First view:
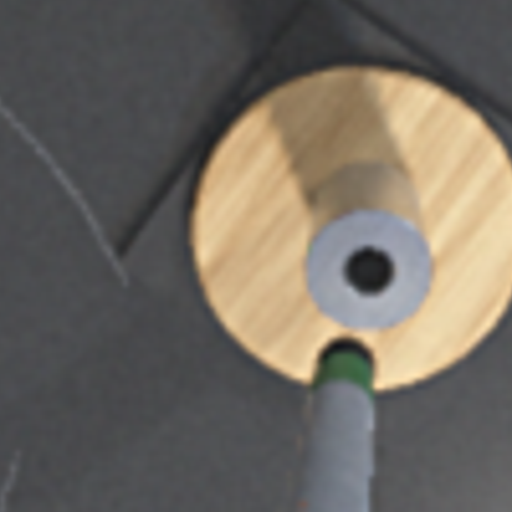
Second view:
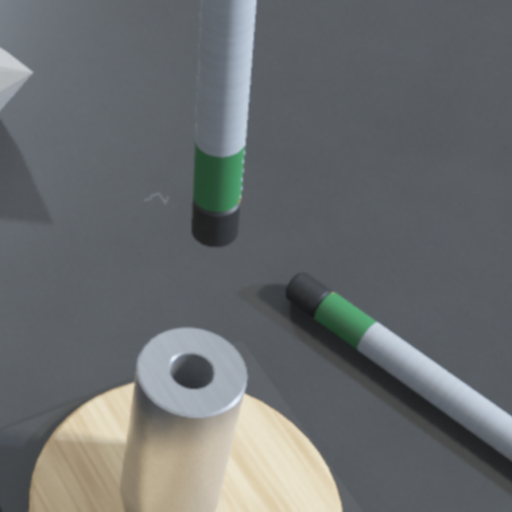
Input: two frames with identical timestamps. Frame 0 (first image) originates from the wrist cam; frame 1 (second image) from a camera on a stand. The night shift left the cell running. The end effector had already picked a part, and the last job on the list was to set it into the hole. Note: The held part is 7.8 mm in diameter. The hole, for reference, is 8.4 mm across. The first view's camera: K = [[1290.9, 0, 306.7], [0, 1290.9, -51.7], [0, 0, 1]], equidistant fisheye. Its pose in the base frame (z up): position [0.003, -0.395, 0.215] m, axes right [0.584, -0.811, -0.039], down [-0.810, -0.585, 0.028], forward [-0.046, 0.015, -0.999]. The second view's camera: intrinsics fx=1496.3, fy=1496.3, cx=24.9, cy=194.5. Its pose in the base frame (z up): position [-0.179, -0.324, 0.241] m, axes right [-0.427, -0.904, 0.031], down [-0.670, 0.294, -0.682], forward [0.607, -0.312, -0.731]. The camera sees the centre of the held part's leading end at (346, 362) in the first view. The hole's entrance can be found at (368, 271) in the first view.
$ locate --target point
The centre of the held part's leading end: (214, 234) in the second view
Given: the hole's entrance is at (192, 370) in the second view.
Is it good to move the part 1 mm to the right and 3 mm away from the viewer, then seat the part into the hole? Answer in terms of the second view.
No. Swing the part's rear end 5° to the right, pivoting on its leading end. Then make that move, and push it straight in.
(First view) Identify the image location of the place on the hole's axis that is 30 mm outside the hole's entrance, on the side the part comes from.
(370, 330)
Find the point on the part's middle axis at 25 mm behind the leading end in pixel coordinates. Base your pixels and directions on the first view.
(337, 421)
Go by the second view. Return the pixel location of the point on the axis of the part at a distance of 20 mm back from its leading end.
(219, 148)
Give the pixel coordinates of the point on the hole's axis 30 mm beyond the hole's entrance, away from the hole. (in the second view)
(211, 267)
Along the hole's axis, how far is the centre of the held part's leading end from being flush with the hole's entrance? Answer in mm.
42 mm
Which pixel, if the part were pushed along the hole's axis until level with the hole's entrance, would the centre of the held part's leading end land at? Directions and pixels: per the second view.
(186, 383)
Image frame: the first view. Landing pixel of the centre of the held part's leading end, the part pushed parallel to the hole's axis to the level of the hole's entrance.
(348, 273)
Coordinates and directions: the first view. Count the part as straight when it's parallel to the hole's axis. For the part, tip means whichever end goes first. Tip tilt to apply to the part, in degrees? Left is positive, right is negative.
+2°
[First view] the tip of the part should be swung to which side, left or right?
left
